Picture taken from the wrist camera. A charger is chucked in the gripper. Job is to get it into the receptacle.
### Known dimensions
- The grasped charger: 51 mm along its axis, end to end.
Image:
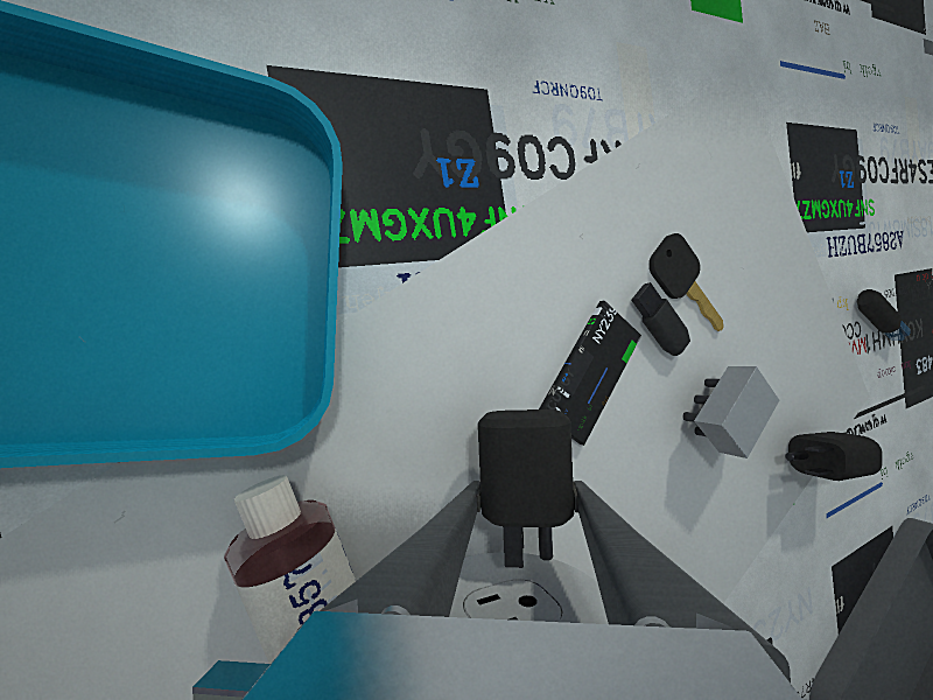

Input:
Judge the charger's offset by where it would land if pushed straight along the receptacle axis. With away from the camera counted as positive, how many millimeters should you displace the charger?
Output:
-14.9 mm
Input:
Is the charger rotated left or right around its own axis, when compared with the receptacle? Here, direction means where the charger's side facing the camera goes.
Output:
Left
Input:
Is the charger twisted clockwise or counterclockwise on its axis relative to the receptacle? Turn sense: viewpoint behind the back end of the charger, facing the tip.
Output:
Clockwise
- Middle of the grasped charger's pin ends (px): (529, 557)
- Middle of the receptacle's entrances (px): (511, 606)
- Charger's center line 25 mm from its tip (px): (526, 487)
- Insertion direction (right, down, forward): [0.03, 1.00, 0.01]
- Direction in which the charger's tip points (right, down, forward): [0.05, 1.00, 0.03]
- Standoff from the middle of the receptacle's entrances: 8.0 mm
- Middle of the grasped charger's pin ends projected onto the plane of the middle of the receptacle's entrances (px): (530, 579)
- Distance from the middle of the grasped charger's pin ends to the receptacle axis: 16.2 mm
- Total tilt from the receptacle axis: 1.3°
